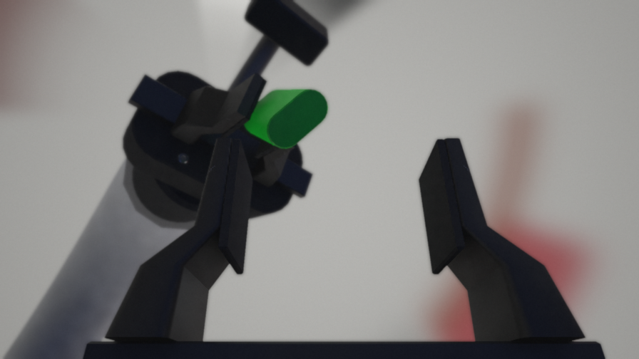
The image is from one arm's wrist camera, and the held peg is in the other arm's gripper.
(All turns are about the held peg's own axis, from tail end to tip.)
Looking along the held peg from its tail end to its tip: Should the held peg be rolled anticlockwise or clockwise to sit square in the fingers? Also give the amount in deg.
19 degrees clockwise
